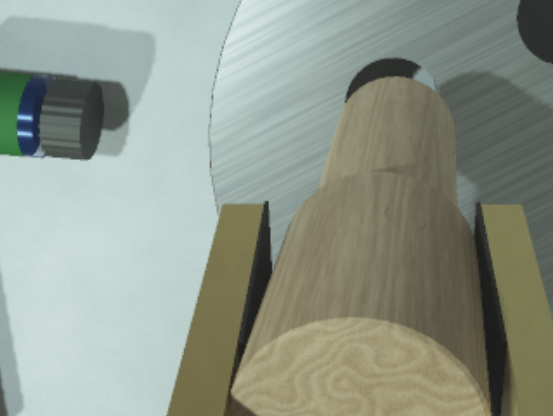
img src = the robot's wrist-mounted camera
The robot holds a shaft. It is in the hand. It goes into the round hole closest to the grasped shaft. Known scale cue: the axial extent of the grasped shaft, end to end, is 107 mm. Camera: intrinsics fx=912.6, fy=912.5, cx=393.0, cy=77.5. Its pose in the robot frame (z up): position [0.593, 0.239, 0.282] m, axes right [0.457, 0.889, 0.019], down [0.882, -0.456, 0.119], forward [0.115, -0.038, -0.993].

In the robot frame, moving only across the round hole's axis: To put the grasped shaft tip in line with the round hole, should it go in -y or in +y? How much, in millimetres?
-y, 0.5 mm
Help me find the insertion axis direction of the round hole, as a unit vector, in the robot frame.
[0.00, 0.00, -1.00]
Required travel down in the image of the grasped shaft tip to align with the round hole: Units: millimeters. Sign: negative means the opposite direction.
1.1
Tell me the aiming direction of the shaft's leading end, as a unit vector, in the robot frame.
[-0.13, 0.14, -0.98]
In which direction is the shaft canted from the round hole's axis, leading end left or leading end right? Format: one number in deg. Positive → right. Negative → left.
4
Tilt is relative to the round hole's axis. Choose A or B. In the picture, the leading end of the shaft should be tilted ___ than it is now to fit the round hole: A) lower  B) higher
A
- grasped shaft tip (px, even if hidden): [396, 129]
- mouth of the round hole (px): [393, 105]
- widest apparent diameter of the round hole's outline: 96 px
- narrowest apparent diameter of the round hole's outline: 94 px
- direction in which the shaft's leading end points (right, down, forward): [0.05, -0.30, 0.95]
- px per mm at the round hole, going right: 3.6
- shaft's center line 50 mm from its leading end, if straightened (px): [402, 178]
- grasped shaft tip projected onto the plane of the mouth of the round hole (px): [393, 101]
